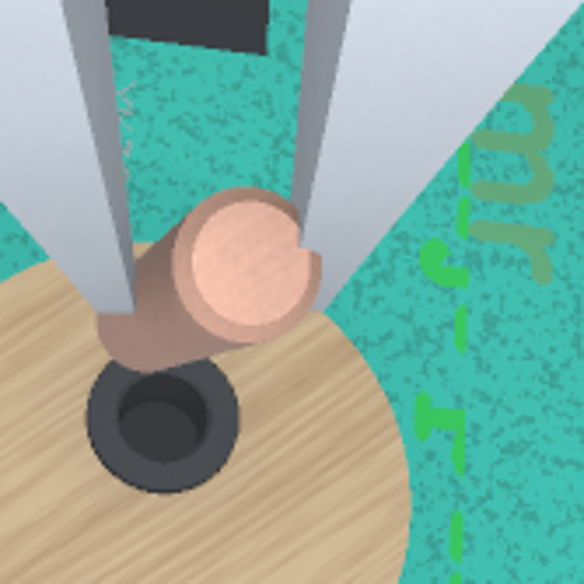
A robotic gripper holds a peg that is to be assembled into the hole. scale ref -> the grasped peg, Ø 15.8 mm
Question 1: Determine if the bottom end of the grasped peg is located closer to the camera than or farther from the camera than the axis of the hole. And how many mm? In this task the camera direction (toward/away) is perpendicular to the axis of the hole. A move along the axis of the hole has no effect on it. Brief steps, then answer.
Tip at (144, 321), hole at (164, 415)
Gap along the axis ≈ 31.2 mm
Pushed straight in, it lands at (132, 387)
Its miss has a component of 19.7 px farther from the camera
Scale that way ≈ 5.27 px/mm
Offset = 19.7 / 5.27 = 3.7 mm
Answer: 3.7 mm farther

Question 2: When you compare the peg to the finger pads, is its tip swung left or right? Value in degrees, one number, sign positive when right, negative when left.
-11

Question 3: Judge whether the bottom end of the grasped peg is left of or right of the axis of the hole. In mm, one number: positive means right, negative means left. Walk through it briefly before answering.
Tip at (144, 321), hole at (164, 415)
Gap along the axis ≈ 31.2 mm
Pushed straight in, it lands at (132, 387)
Its miss has a component of 36.8 px left
Scale that way ≈ 5.56 px/mm
Offset = 36.8 / 5.56 = 6.6 mm
Answer: -6.6

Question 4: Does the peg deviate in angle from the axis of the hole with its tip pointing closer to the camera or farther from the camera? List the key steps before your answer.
Tip at (144, 321)
50 mm back along its center line: (205, 288)
If it were straight, that would be at (173, 163)
The difference has a component of 104.5 px closer to the camera
At about 7.65 px/mm, that's 104.5 / 7.65 = 13.7 mm
Its tail end leans asin(13.7 / 50) = 16° that way, so its tip points farther from the camera
Answer: Farther

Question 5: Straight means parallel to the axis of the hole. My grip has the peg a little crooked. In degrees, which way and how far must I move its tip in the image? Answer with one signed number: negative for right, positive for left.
-8°

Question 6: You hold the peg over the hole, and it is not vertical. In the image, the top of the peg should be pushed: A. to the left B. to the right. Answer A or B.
A
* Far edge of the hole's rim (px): (173, 373)
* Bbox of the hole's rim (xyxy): [119, 372, 208, 458]
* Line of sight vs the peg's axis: 10°
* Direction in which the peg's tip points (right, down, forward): [-0.21, -0.11, 0.97]
